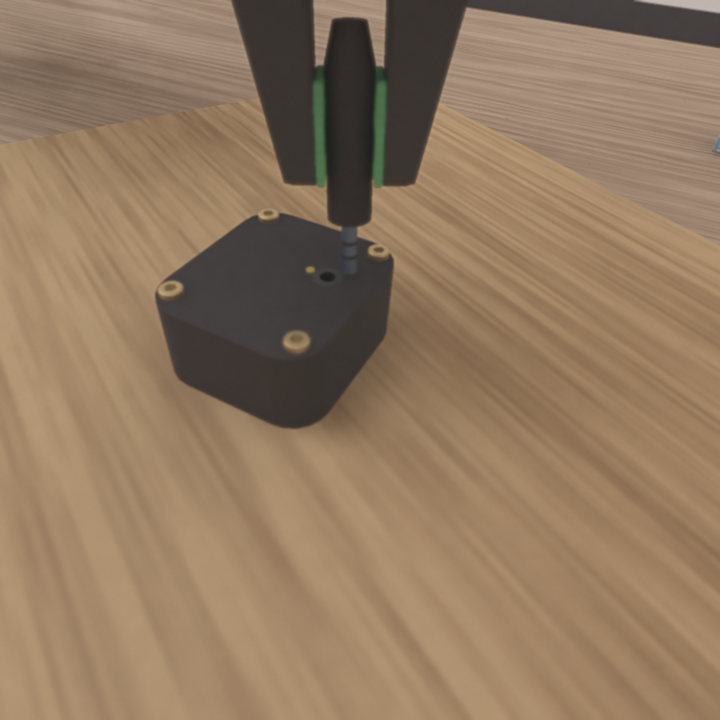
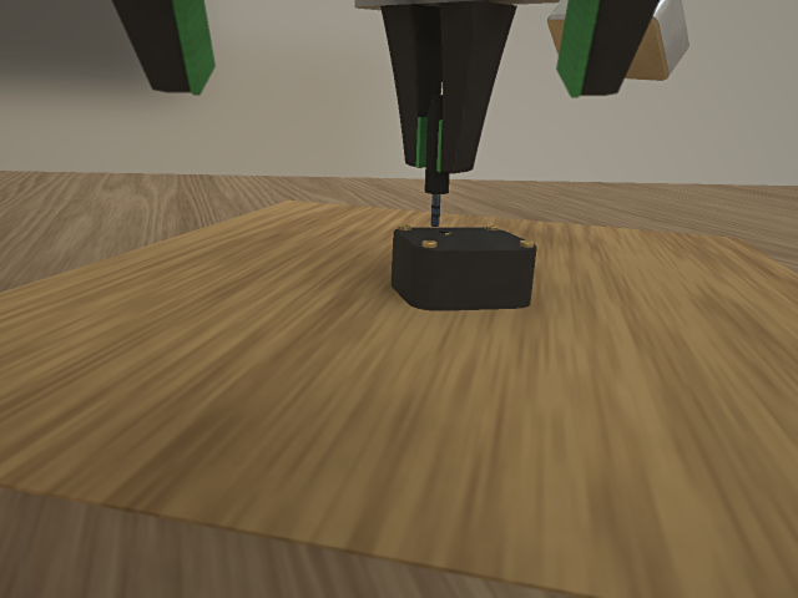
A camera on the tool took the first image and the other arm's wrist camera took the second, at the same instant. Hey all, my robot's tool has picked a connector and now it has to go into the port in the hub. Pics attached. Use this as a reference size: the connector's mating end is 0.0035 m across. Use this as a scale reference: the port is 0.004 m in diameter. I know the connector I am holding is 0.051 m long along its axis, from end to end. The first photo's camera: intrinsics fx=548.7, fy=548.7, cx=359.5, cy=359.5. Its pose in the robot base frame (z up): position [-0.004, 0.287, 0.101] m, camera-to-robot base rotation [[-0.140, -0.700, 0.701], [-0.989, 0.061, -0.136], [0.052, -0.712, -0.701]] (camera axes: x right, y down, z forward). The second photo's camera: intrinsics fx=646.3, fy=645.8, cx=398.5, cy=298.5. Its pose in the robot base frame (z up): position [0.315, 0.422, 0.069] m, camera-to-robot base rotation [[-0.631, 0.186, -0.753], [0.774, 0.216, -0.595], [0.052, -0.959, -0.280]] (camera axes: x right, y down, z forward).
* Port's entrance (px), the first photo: (327, 276)
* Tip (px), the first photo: (349, 272)
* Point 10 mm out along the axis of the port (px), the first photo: (328, 240)
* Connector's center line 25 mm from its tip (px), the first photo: (349, 167)
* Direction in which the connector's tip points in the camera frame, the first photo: [-0.01, 0.76, 0.65]
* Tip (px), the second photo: (434, 226)
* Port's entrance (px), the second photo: (443, 232)
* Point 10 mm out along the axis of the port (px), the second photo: (445, 207)
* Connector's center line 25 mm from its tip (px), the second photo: (437, 164)
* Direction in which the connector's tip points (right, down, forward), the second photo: [-0.03, 0.94, 0.35]
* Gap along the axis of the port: 0.16 cm
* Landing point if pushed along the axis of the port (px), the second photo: (434, 230)
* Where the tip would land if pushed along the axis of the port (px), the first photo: (349, 278)
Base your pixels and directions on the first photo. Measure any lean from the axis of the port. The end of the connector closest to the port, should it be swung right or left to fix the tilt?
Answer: It should be swung left.
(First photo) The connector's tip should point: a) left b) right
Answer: a
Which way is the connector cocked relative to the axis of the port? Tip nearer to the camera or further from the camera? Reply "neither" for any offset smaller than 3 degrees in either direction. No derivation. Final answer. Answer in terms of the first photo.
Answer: Nearer
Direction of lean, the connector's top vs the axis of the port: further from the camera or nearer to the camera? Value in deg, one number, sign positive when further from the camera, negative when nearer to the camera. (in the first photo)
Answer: +4
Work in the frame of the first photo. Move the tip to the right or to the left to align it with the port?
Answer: Left
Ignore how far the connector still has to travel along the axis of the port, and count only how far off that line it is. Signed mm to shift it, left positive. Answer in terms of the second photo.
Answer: -3.7 mm
